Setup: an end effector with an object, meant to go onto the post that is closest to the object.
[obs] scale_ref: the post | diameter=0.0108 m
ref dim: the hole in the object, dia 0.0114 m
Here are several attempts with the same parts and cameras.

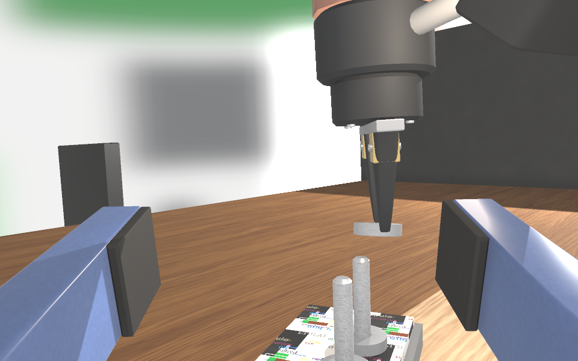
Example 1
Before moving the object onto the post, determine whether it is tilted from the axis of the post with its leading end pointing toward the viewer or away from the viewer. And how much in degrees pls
Toward, 8.8°
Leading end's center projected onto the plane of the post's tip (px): (377, 254)

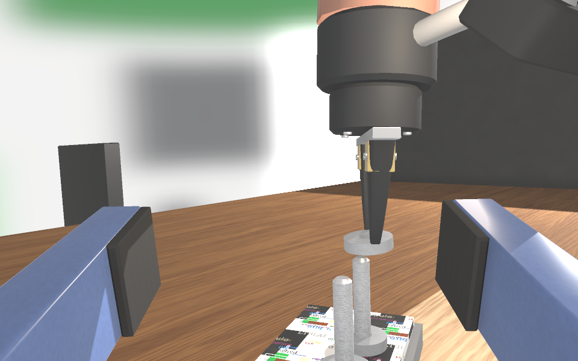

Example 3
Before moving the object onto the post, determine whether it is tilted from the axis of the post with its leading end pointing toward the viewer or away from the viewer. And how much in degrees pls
Away, 4.0°
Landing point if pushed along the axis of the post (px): (368, 256)

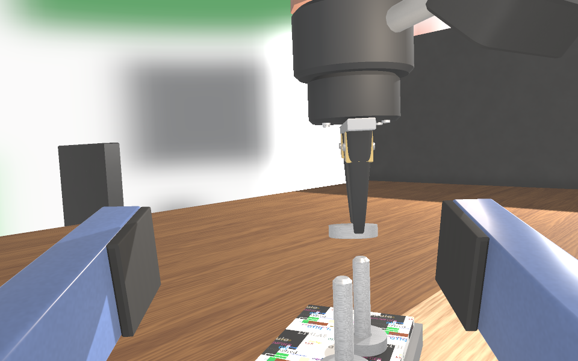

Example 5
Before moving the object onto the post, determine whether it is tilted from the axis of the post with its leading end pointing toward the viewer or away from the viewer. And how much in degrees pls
Toward, 7.1°
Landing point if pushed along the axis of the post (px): (353, 257)

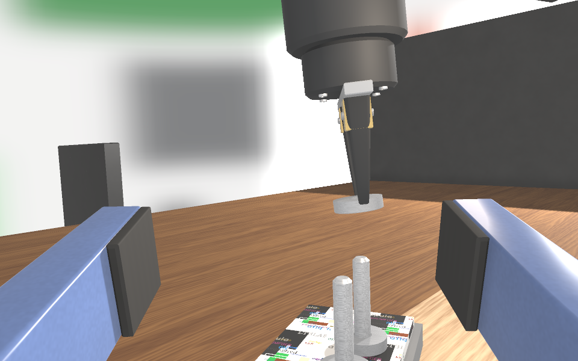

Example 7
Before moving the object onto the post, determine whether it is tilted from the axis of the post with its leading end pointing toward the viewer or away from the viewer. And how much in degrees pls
Toward, 1.4°
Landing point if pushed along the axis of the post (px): (360, 257)

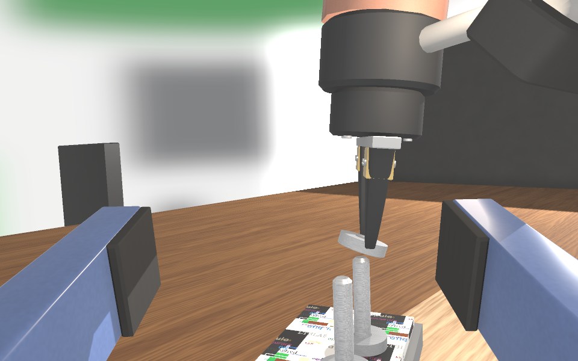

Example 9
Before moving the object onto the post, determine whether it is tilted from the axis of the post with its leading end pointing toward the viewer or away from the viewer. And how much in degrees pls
Toward, 5.6°
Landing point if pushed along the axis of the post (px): (360, 257)

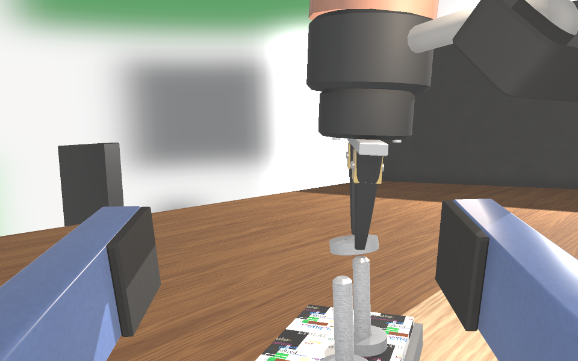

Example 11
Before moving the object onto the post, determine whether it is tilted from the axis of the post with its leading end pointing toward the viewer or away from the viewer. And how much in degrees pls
Toward, 3.5°
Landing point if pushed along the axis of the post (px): (354, 257)

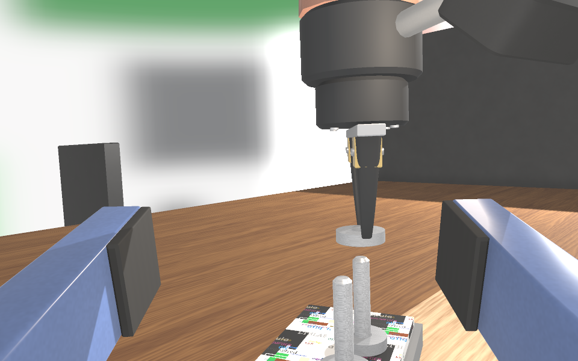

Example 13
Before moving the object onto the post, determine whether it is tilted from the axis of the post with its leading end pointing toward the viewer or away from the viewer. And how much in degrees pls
0.0°
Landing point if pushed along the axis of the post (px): (360, 257)

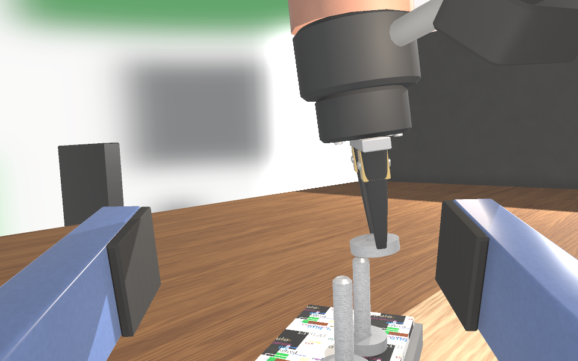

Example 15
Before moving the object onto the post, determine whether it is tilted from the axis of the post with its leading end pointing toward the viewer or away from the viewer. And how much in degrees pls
Away, 1.5°
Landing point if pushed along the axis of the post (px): (375, 256)
